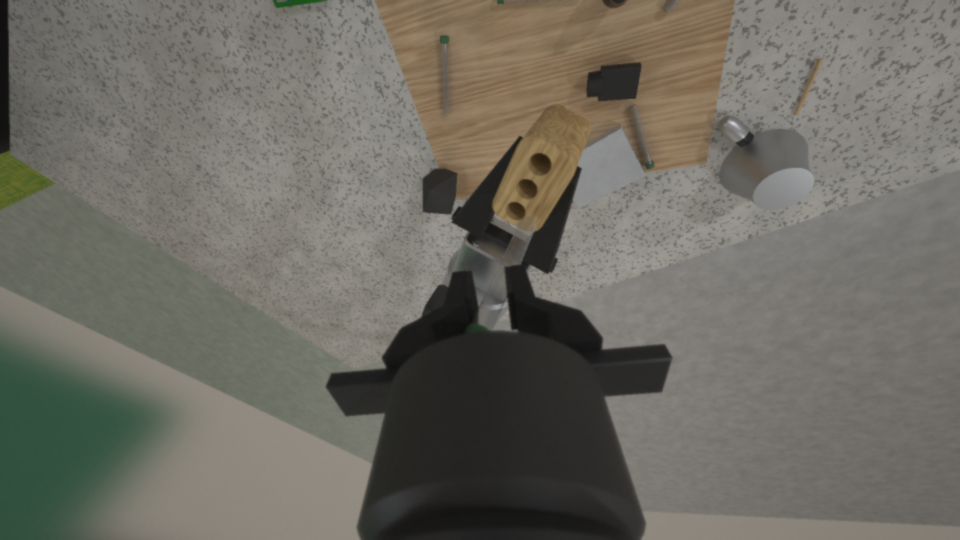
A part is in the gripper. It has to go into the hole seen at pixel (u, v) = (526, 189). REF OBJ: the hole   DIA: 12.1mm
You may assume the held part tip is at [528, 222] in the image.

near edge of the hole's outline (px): [531, 180]
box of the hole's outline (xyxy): [516, 178, 537, 199]
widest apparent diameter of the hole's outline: 22 px
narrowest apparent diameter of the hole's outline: 20 px
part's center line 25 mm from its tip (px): [517, 248]
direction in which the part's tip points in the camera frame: [0.33, -0.62, 0.71]
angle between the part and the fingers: 20°
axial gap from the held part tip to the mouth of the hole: 9 mm
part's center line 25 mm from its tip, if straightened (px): [515, 248]
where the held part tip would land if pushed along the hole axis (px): [532, 213]
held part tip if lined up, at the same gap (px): [522, 197]
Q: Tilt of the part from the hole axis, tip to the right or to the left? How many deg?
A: left, 1°
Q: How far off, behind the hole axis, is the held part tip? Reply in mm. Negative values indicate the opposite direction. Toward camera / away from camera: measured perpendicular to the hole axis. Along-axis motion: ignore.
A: 12
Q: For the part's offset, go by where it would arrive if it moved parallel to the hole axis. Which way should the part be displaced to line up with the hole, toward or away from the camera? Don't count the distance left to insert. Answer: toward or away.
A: toward
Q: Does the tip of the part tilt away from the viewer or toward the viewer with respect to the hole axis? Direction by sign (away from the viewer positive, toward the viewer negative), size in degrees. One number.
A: 1
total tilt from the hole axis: 2°
